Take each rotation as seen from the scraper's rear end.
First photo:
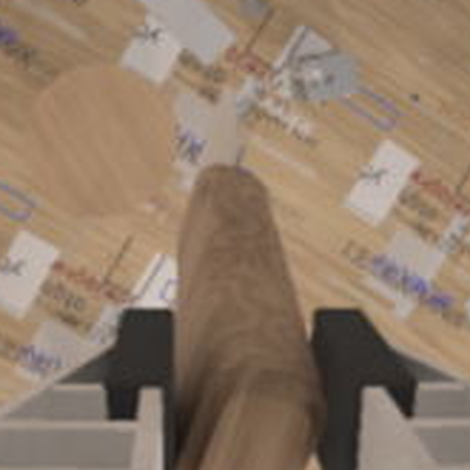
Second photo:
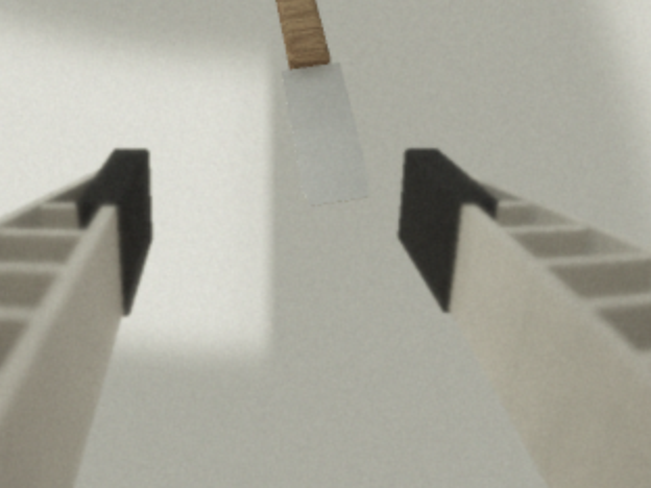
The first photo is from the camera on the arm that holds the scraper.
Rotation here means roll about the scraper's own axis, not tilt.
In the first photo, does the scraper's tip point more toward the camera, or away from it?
away
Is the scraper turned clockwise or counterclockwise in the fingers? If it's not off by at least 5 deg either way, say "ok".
clockwise
